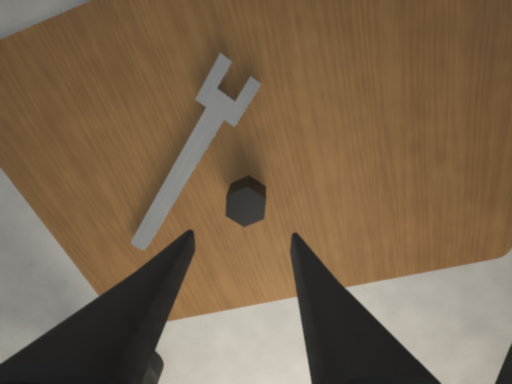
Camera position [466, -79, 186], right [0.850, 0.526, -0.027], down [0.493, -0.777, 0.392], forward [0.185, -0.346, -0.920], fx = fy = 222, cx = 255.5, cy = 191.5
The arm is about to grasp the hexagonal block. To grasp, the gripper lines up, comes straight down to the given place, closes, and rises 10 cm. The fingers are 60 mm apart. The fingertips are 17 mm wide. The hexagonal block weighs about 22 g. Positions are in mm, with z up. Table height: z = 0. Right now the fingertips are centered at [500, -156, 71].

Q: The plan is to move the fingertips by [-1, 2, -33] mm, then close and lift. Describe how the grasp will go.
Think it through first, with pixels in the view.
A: Open fingertips: [206, 211] and [285, 213]
Their height above the table: 38 mm
Way in: clear.
Between the pads: nothing. They close 10 mm short of it.
Answer: The fingers miss it, and close on air.

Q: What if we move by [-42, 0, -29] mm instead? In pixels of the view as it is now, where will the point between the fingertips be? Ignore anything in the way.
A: [194, 190]

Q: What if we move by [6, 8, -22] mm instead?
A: [257, 218]

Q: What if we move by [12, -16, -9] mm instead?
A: [246, 257]

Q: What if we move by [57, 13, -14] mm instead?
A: [322, 252]
